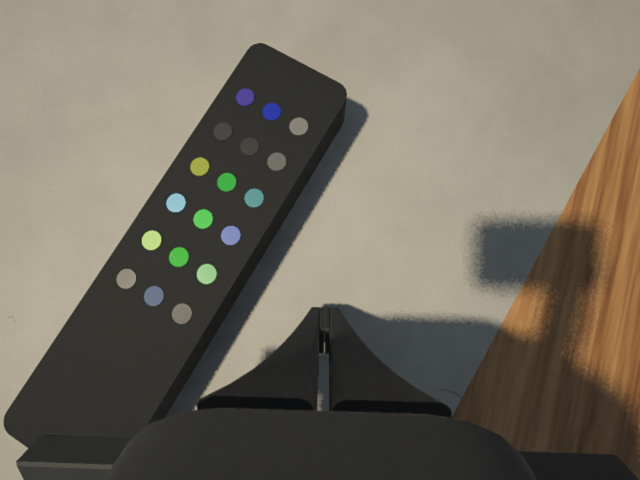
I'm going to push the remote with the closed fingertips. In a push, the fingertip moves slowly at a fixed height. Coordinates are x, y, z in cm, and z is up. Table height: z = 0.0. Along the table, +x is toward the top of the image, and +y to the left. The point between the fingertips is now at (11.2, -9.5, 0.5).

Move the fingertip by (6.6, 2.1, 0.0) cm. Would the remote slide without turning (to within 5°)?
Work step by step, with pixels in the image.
The push goes from (324, 317) to (275, 155).
In the image, it goes mostly up.
The center of mass is at (196, 249). Projected to the push's height, it's at (200, 250).
The push's line passes right of the center of mass.
Pushing up, right of the center of mass, turns it counterclockwise.
Answer: No.

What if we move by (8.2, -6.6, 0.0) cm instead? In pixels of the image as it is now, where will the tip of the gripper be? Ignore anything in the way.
(481, 118)
